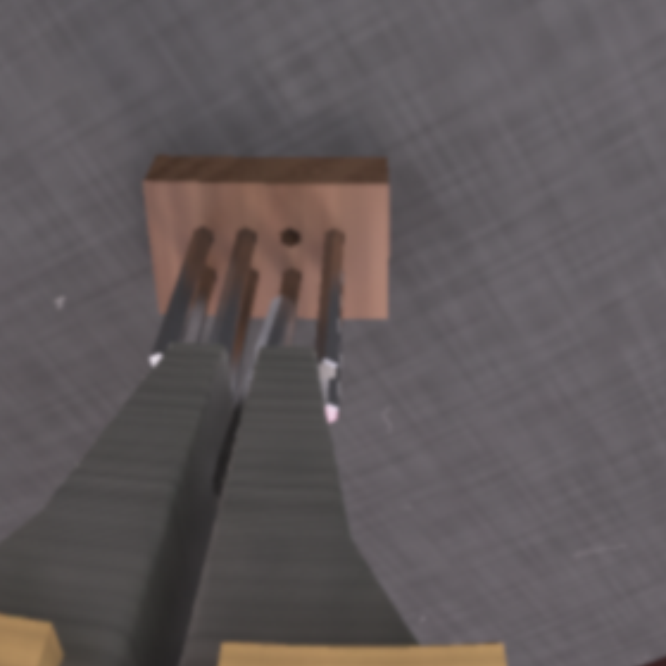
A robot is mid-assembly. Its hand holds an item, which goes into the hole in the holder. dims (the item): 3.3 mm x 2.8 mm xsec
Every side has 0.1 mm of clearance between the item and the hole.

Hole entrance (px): (290, 237)
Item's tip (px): (283, 303)
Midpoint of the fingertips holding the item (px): (247, 394)
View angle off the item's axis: 37 deg
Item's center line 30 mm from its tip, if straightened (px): (261, 456)
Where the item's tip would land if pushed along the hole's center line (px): (291, 248)
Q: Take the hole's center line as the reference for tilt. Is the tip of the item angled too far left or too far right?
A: Too far right
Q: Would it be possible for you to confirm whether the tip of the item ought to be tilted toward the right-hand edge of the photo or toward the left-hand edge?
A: It ought to be tilted toward the left-hand edge.
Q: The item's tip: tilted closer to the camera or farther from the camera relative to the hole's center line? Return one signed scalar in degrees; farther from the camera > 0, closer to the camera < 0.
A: -1
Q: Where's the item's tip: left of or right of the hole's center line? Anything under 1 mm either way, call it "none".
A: none
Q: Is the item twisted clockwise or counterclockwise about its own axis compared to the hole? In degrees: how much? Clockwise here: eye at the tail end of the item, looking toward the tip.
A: Unclear from this view: probably between 19 deg clockwise and 11 deg counterclockwise. A closer look or another angle would help.
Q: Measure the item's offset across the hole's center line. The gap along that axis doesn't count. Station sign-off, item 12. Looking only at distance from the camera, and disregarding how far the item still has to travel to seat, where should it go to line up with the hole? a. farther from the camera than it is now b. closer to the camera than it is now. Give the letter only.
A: b
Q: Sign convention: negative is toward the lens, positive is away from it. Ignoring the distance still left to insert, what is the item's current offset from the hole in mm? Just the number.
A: 1.9
